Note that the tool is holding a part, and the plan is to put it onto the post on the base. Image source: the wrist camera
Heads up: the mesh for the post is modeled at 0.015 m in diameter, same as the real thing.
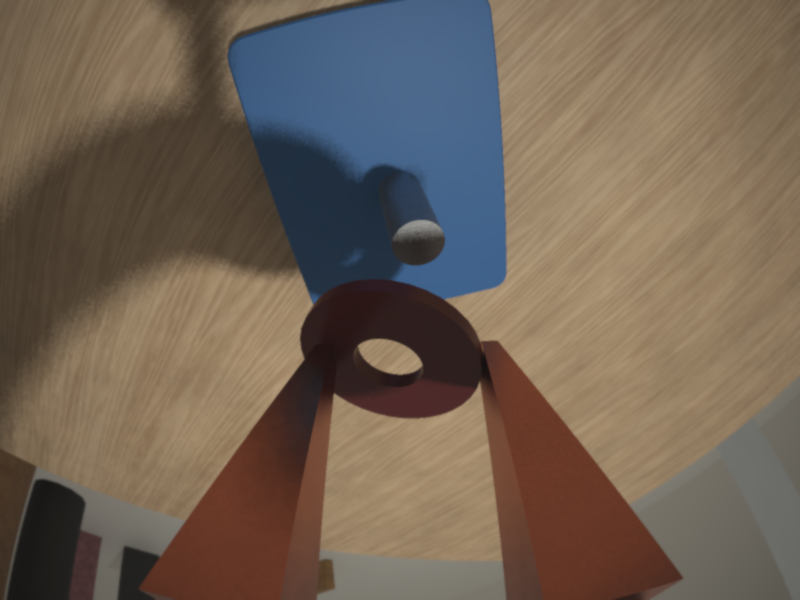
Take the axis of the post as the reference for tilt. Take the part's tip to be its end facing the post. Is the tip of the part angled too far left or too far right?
Too far right

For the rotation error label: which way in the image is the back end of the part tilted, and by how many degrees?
Left, 20°

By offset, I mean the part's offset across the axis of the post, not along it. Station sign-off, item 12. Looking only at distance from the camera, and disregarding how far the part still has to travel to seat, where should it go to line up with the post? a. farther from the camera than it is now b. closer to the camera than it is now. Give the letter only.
b

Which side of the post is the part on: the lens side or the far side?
the far side

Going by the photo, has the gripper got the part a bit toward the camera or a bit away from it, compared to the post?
A bit away from the camera, 22 mm.

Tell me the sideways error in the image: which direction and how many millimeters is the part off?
Left, 15 mm

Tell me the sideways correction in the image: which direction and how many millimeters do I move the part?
Right, 15 mm

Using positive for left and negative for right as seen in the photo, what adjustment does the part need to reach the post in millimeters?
-15 mm
